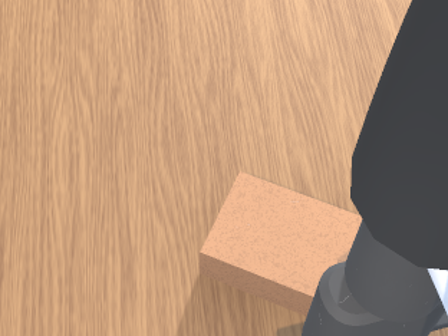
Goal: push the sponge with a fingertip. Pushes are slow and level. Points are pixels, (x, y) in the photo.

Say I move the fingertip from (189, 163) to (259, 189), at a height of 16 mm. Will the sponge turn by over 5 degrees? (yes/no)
yes

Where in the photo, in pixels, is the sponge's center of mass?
(292, 250)

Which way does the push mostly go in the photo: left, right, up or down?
right
